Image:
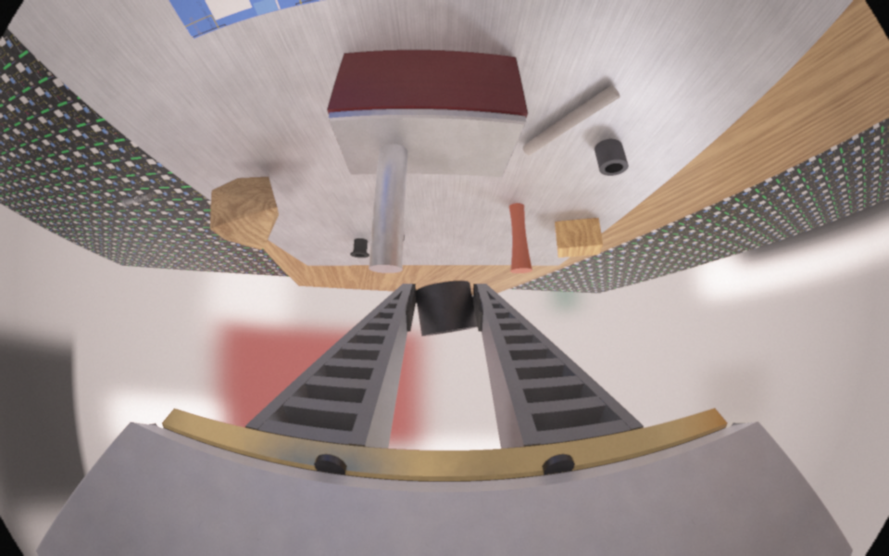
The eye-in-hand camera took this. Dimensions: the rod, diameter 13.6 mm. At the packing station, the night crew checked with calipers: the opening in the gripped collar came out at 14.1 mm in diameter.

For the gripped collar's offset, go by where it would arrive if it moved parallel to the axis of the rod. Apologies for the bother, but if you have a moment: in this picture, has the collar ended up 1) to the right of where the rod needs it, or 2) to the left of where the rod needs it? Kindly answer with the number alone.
1

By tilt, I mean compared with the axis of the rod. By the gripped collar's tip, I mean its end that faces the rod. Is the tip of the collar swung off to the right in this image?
No.

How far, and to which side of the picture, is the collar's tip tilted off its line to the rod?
9° to the left
